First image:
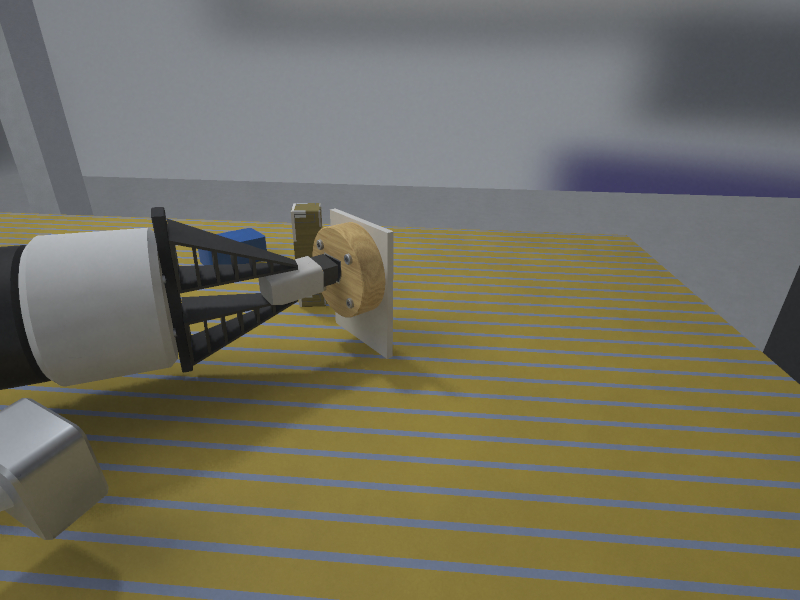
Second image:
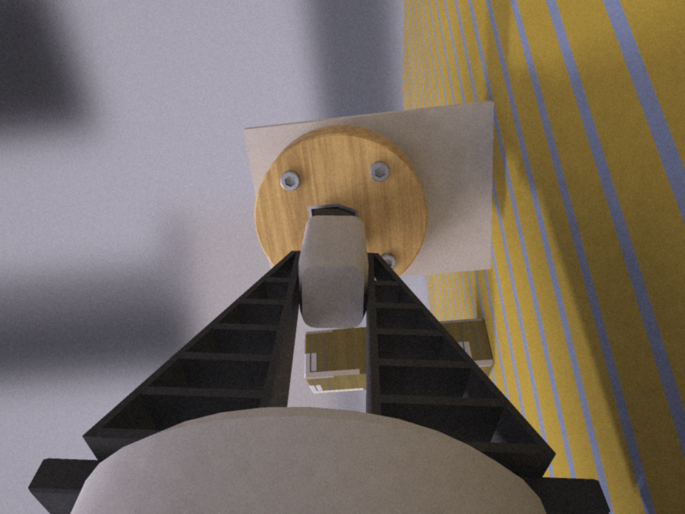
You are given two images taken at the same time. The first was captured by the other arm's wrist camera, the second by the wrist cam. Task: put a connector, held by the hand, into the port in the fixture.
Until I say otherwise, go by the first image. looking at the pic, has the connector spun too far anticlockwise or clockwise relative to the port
clockwise
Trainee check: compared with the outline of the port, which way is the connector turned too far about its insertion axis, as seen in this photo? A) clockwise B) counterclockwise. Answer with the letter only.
A
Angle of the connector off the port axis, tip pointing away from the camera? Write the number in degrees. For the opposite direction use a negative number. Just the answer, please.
-1.2
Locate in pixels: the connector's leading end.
[331, 269]
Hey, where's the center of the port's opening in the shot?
[332, 268]
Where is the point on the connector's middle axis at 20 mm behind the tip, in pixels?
[302, 277]
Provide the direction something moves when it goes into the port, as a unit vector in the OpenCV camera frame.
[0.77, -0.27, 0.57]
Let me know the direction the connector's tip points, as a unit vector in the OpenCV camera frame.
[0.78, -0.29, 0.55]
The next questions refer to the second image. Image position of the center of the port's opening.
[335, 231]
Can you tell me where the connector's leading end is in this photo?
[335, 233]
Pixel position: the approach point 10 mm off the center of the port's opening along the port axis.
[334, 242]
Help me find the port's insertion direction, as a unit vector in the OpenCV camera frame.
[0.03, -0.41, 0.91]
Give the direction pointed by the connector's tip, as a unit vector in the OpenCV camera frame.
[0.00, -0.42, 0.91]
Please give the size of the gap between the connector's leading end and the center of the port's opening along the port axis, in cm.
0.1
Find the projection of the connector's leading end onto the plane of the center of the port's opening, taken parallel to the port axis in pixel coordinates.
[335, 231]
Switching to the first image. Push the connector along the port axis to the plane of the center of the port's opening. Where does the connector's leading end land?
[332, 268]
